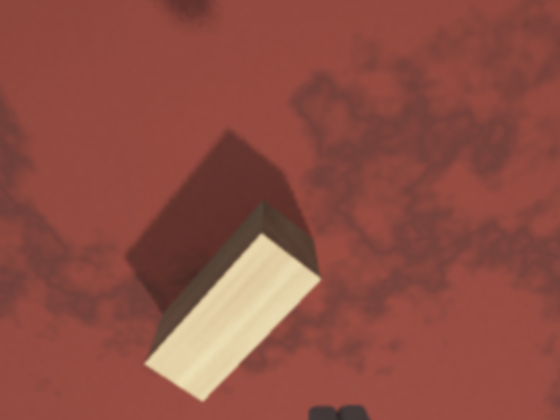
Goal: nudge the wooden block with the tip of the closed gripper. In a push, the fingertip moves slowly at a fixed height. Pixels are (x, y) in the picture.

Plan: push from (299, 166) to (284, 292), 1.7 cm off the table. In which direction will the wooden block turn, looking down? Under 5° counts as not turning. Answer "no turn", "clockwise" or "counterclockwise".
clockwise
